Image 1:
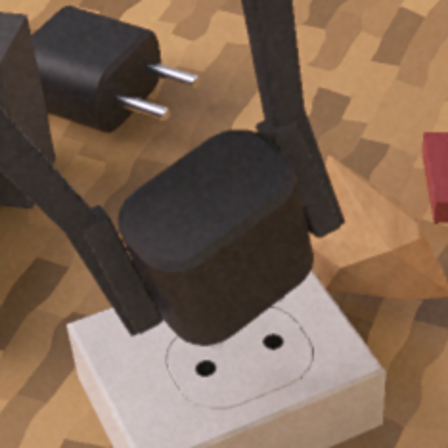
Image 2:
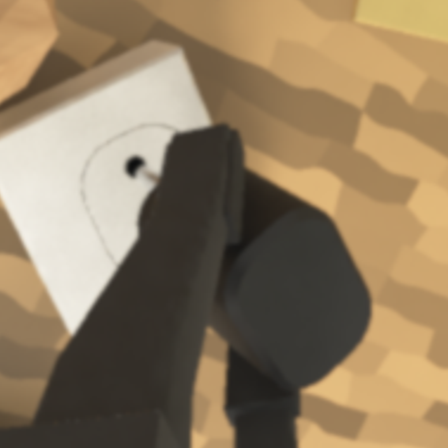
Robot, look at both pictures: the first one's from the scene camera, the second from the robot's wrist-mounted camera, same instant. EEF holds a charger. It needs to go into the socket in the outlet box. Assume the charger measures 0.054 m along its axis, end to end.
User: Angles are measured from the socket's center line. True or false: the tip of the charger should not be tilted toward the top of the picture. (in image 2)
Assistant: True

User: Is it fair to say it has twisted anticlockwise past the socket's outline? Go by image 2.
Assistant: Yes

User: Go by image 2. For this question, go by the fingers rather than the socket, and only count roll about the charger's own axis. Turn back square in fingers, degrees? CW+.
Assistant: +10.7°

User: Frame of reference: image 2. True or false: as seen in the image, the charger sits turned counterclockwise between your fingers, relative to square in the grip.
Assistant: True

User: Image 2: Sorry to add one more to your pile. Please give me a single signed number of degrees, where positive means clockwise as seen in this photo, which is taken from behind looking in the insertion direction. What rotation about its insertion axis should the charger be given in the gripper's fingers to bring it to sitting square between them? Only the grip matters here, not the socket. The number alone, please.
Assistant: 10.7

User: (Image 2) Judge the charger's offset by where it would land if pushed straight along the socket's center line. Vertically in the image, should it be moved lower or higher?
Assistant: Lower

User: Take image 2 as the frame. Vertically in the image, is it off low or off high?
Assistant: High

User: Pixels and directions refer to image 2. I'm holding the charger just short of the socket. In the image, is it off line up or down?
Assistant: up

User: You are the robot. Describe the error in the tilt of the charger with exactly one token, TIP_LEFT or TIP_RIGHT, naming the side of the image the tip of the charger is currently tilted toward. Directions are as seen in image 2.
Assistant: TIP_LEFT
